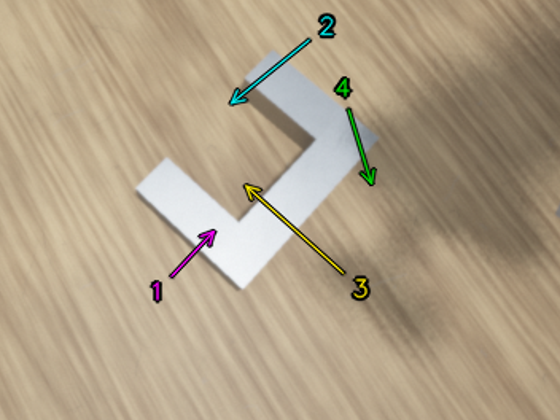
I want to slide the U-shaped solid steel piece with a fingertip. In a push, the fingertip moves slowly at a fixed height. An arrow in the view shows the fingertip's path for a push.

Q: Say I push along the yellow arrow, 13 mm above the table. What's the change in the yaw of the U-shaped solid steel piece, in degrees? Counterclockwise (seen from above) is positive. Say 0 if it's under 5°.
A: -19
